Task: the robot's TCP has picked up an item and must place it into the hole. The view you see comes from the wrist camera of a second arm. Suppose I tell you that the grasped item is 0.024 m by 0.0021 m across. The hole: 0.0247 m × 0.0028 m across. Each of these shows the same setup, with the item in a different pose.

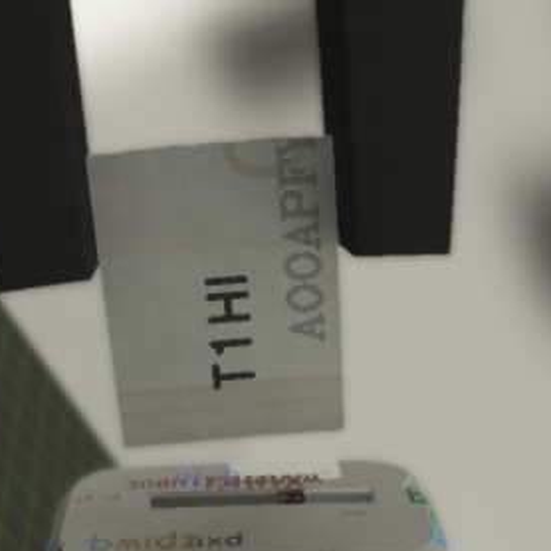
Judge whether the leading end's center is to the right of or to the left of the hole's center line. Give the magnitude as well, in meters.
0.0027 m left

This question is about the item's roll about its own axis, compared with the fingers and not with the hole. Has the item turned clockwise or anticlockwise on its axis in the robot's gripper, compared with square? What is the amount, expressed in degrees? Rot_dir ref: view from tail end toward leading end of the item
1° clockwise

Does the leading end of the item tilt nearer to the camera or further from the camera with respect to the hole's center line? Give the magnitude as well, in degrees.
6° nearer

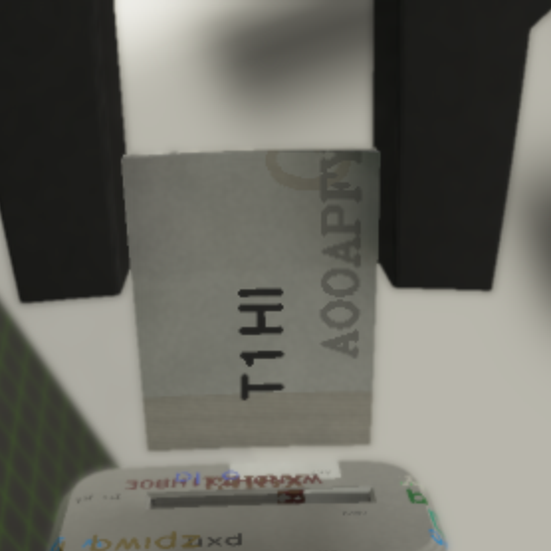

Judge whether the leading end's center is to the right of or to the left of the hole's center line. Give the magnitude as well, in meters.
0.0000 m

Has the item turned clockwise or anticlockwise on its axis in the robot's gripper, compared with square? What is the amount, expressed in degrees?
0°

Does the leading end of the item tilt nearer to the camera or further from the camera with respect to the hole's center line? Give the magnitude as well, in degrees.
0°

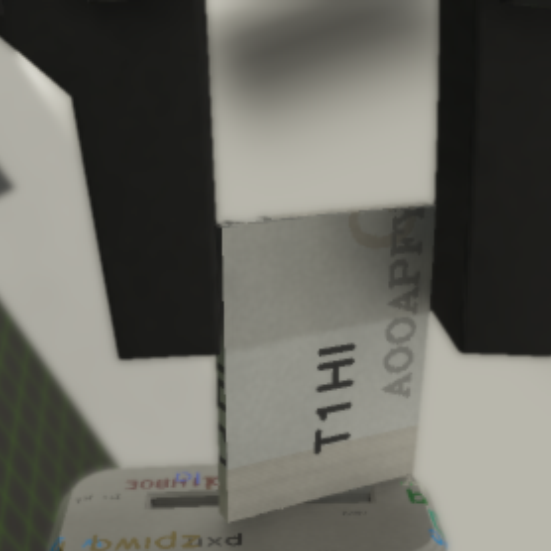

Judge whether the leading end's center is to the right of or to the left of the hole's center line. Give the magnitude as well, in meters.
0.0067 m right

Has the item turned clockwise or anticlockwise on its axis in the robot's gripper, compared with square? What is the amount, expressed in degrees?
26° anticlockwise

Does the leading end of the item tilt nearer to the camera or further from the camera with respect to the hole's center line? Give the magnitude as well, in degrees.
2° further

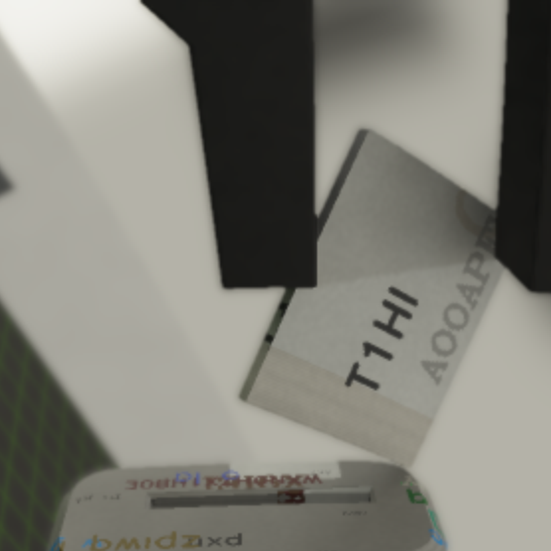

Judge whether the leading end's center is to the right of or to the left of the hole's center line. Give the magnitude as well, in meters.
0.0076 m right

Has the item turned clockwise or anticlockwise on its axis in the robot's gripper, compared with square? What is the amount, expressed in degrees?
28° anticlockwise

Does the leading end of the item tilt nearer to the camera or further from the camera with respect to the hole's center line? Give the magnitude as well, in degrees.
21° nearer

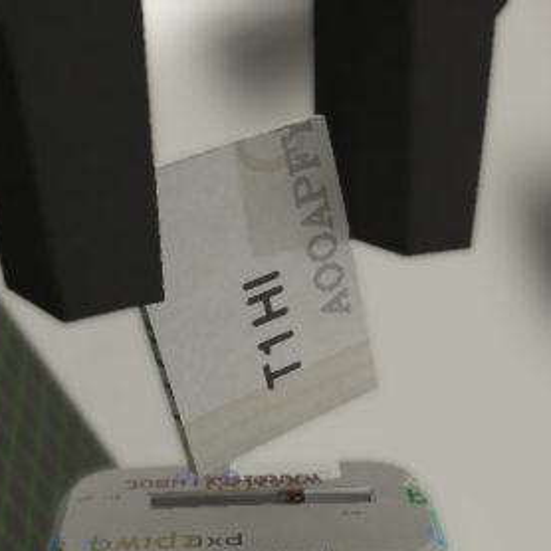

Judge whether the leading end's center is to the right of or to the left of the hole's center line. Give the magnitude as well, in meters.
0.0032 m right

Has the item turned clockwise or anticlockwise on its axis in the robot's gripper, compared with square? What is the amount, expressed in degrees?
0°

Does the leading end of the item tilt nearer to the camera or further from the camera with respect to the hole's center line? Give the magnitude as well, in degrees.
3° further

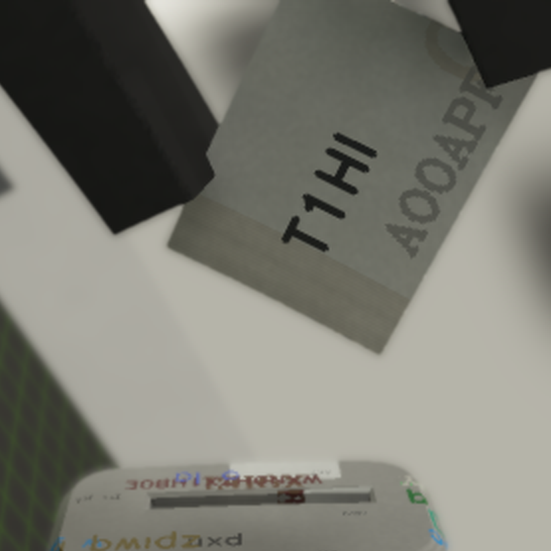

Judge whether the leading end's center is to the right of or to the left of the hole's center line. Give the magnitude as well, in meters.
0.0019 m right

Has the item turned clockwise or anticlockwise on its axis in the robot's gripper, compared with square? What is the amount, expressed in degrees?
10° anticlockwise

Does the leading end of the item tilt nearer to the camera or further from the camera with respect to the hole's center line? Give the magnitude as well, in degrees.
2° nearer

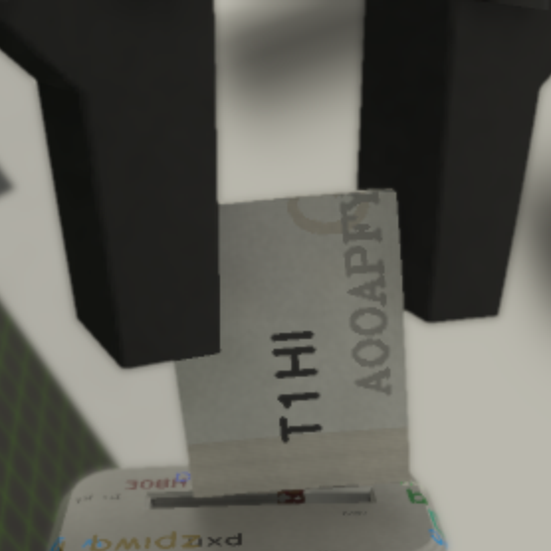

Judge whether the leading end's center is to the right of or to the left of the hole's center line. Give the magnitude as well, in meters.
0.0047 m right

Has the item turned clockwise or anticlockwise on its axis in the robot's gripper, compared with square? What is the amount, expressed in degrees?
26° clockwise

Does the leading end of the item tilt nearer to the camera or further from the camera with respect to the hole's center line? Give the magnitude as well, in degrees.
5° nearer
